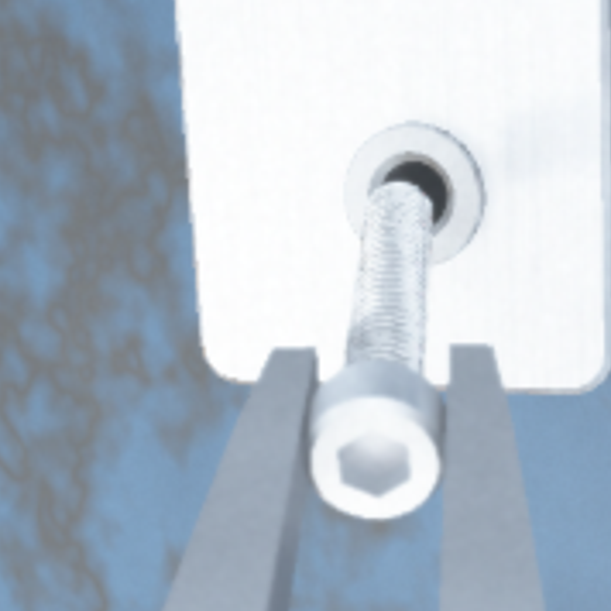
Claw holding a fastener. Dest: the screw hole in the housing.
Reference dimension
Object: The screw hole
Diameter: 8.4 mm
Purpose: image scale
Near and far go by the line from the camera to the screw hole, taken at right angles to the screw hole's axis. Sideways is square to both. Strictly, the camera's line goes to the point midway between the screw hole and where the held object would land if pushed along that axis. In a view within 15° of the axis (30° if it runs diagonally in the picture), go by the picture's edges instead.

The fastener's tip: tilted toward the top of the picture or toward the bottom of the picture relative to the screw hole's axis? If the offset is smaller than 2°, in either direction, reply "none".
up
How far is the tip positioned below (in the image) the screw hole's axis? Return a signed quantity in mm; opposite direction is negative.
1.0
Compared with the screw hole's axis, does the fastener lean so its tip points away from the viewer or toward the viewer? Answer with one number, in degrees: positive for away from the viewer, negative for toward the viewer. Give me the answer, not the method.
6
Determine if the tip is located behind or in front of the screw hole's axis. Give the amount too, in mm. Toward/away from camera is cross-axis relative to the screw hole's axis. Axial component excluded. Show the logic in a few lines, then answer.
Tip at (399, 212), screw hole at (410, 197)
Gap along the axis ≈ 9.3 mm
Pushed straight in, it lands at (422, 201)
Its miss has a component of 8.8 px toward the viewer
Scale that way ≈ 8.04 px/mm
Offset = 8.8 / 8.04 = 1.1 mm
Answer: in front, 1.1 mm
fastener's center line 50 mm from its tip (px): (375, 449)
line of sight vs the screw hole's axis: 19°
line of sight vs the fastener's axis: 24°
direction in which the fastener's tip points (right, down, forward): [0.03, -0.51, 0.86]
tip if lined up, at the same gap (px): (387, 208)
